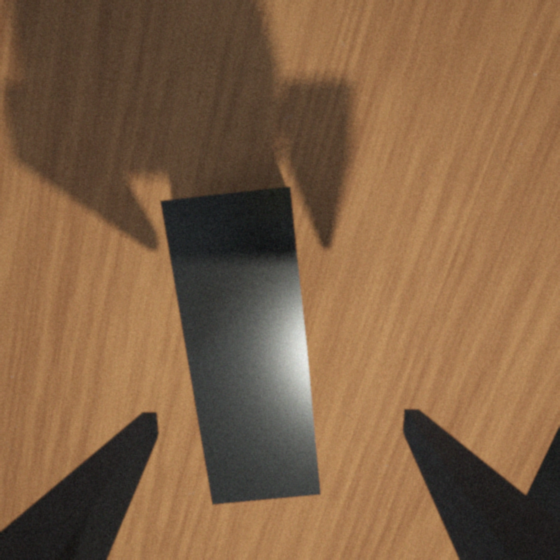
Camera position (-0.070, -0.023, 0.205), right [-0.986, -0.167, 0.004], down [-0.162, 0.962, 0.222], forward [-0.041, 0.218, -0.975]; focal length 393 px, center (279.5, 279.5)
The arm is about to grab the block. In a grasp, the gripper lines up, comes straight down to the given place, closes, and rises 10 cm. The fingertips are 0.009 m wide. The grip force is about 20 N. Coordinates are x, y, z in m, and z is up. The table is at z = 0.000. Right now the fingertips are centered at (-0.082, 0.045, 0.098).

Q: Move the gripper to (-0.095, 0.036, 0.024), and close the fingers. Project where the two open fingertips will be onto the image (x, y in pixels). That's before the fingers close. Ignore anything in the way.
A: (232, 322) and (386, 320)

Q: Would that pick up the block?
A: No.

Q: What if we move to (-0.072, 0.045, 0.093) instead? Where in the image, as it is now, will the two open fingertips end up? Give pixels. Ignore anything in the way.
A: (131, 409) and (369, 407)
